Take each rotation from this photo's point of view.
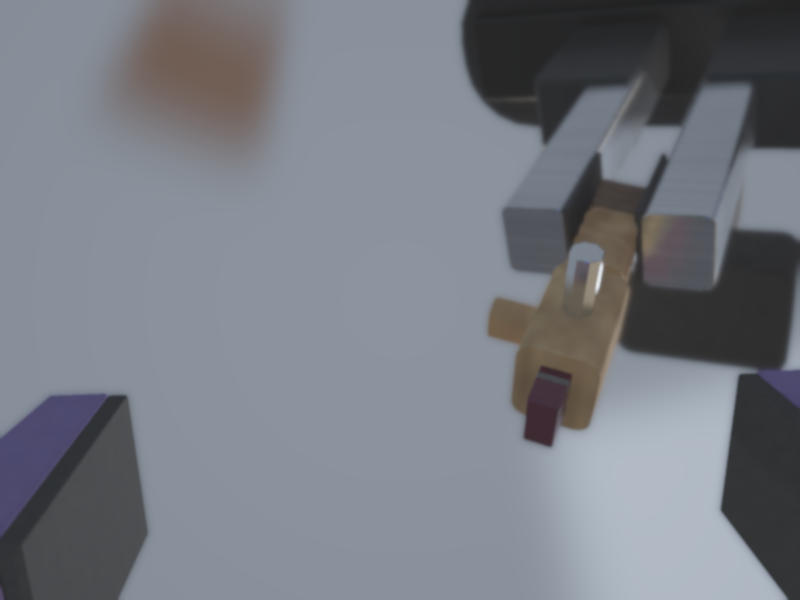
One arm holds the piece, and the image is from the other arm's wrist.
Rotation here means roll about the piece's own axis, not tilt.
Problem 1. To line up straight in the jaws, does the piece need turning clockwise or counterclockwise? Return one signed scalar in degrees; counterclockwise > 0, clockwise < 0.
12
